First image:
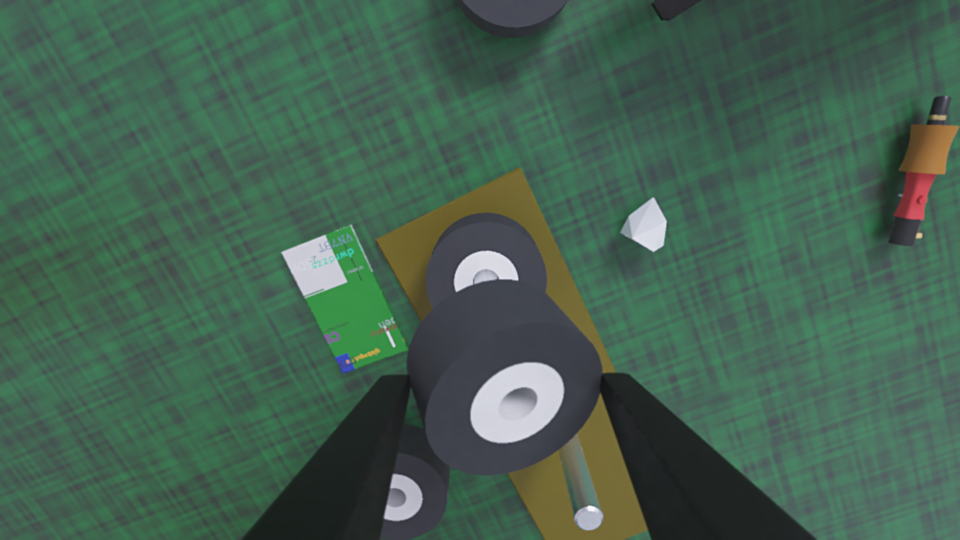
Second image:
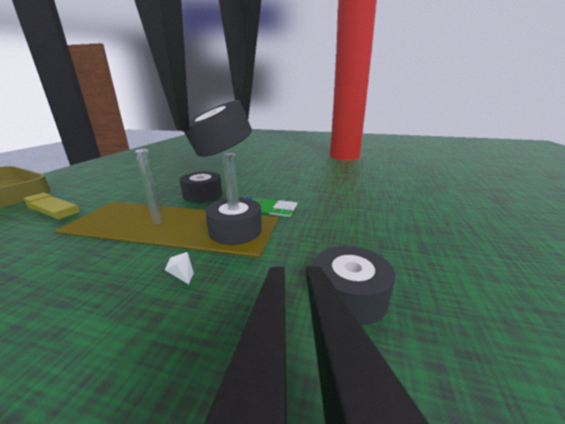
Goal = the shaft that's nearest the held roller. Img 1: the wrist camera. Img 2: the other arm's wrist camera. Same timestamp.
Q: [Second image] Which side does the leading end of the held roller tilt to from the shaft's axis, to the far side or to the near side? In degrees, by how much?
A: 4° to the far side
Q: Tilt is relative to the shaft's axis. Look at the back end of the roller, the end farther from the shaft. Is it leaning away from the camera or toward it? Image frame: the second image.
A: Toward it
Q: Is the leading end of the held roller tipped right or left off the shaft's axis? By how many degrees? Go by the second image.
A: 22° right
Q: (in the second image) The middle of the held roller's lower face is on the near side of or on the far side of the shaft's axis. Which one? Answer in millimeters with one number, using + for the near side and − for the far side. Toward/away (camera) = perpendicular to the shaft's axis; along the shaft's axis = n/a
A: -2
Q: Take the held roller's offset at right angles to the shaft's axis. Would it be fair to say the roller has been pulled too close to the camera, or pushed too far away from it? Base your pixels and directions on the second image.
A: pushed
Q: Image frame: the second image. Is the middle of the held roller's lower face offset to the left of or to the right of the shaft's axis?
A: Left
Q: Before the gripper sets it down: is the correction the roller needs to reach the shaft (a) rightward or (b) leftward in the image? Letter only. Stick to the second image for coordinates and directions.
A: a
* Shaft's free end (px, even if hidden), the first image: (487, 327)
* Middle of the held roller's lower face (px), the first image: (487, 351)
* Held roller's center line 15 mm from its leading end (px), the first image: (509, 388)
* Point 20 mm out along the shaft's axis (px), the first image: (488, 361)
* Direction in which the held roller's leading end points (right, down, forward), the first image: [-0.32, -0.44, 0.84]
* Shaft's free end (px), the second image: (228, 153)
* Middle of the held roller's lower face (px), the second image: (224, 142)
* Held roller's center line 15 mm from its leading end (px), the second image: (214, 121)
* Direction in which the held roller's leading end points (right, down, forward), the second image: [0.35, 0.78, 0.52]
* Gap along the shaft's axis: 8 mm
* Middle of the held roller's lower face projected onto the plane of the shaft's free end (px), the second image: (225, 153)
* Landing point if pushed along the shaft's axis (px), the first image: (487, 338)
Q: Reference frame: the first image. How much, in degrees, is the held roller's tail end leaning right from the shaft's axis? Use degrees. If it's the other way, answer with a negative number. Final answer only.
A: 18
